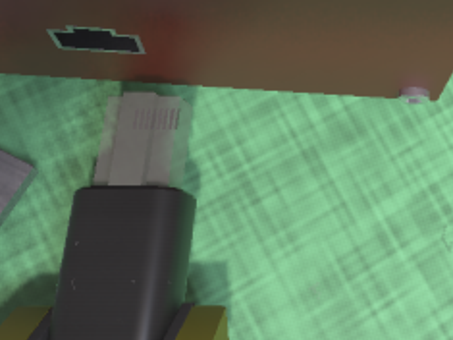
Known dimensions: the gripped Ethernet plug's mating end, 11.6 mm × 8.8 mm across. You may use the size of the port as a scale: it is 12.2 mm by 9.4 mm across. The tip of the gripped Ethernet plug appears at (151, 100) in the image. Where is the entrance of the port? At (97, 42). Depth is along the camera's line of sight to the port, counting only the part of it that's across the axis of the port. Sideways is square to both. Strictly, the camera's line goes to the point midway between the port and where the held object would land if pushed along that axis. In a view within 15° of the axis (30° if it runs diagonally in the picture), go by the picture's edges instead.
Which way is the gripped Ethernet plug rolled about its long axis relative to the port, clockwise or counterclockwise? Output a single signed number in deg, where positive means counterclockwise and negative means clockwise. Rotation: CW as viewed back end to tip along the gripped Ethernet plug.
12
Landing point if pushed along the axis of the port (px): (158, 55)
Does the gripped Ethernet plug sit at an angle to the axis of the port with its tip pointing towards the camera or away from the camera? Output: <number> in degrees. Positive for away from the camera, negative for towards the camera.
-1
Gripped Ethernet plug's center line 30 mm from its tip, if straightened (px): (120, 292)
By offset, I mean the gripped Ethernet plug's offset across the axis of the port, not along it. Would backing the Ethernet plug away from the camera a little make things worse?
Yes
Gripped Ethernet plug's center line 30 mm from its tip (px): (122, 293)
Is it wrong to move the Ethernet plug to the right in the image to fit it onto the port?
Yes
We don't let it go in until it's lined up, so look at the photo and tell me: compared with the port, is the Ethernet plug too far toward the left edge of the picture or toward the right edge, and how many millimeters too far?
Toward the right edge, 9.6 mm
